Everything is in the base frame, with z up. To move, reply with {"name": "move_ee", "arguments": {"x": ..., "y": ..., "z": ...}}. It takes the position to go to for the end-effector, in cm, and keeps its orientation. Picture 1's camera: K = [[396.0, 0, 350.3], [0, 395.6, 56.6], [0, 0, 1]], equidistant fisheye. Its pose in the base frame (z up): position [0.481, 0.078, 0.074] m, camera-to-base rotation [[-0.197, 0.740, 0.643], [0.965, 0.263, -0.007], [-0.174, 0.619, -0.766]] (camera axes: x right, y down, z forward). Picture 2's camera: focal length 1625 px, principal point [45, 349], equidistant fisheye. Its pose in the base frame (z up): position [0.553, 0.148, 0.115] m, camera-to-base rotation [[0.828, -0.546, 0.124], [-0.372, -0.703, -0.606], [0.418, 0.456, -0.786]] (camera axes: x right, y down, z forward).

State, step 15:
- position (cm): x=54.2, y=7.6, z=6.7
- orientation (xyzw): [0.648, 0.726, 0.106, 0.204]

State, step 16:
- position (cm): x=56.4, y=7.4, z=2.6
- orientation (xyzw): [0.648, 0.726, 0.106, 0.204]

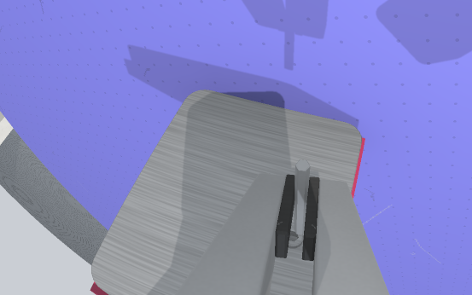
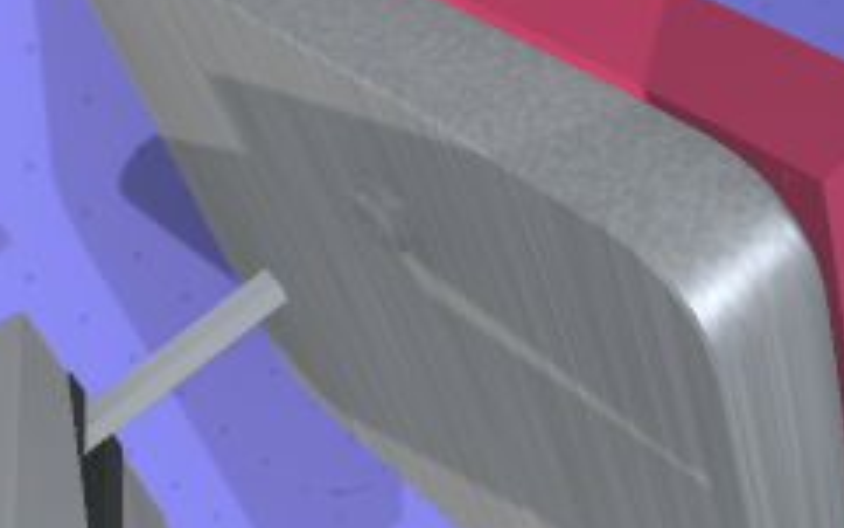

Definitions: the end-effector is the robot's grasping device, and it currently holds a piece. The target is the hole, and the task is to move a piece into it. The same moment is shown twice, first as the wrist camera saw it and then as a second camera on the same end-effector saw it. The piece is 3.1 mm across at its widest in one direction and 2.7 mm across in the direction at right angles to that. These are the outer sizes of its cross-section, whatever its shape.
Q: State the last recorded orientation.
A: [0.648, 0.726, 0.106, 0.204]
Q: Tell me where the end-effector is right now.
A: x=56.4, y=7.4, z=2.6
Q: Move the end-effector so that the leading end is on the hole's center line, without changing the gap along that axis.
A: {"name": "move_ee", "arguments": {"x": 56.4, "y": 7.2, "z": 2.4}}
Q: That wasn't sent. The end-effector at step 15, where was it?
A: x=54.2, y=7.6, z=6.7
